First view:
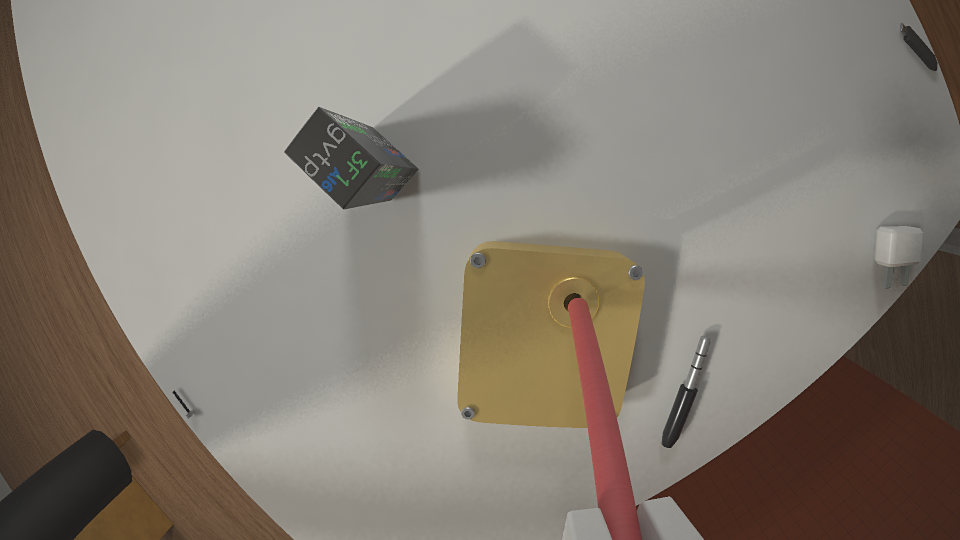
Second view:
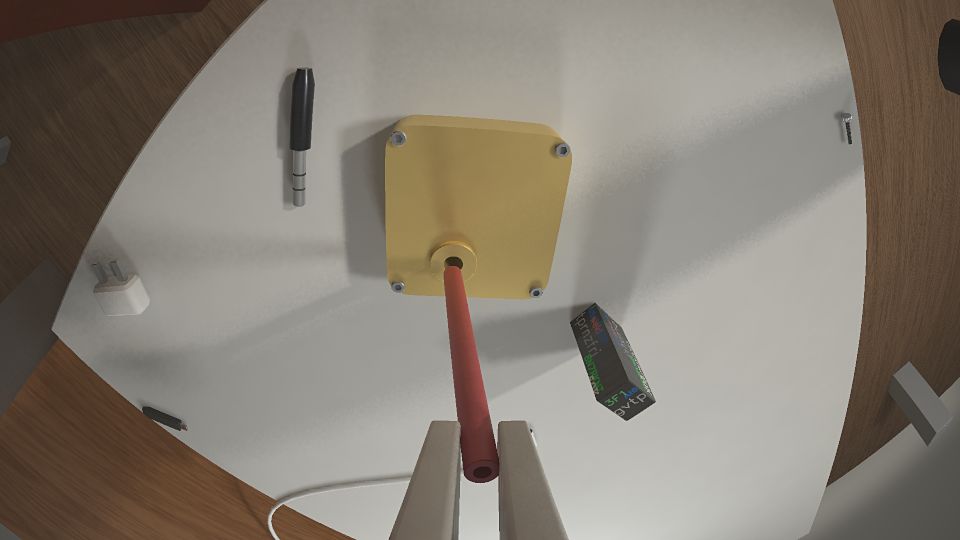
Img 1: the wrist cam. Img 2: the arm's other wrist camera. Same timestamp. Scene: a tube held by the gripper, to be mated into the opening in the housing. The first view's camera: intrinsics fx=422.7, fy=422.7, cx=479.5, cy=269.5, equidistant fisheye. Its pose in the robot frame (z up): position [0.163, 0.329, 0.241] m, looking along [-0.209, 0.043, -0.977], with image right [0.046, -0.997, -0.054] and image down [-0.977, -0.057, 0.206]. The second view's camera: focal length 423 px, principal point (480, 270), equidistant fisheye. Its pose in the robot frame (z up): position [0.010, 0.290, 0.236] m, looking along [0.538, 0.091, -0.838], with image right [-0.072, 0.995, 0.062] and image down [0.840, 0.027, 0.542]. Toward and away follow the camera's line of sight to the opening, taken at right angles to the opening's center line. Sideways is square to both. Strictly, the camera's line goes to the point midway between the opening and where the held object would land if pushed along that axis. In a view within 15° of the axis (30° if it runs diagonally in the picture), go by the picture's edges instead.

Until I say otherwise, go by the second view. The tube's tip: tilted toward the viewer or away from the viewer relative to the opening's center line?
Away
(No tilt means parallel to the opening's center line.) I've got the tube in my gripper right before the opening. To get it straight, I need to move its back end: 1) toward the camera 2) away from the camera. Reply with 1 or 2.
2
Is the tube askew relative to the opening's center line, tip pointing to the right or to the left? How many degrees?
3° left
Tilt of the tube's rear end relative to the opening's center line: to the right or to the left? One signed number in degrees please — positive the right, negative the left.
+3
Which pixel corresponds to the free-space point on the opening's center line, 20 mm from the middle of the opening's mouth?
(453, 289)
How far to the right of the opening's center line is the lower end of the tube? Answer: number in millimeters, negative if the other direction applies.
-0.4
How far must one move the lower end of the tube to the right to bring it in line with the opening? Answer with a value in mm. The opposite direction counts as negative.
+0.4
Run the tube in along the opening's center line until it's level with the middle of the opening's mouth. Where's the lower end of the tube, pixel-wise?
(452, 265)
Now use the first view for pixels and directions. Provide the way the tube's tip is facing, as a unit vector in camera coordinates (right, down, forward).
[0.10, -0.38, 0.92]
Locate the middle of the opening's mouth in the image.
(574, 303)
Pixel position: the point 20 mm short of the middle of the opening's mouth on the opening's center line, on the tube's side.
(582, 318)
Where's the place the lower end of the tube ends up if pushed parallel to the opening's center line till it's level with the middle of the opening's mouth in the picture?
(575, 301)
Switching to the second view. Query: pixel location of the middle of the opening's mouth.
(453, 264)
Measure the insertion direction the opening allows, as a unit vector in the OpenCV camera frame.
[-0.06, -0.54, 0.84]
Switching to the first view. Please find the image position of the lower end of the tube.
(578, 306)
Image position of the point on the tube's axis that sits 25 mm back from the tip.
(585, 339)
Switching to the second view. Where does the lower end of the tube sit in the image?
(452, 274)
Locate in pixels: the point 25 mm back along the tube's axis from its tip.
(456, 298)
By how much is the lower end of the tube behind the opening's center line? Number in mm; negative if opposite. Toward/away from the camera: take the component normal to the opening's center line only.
+0.6
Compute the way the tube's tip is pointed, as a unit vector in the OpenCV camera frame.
[-0.11, -0.38, 0.92]
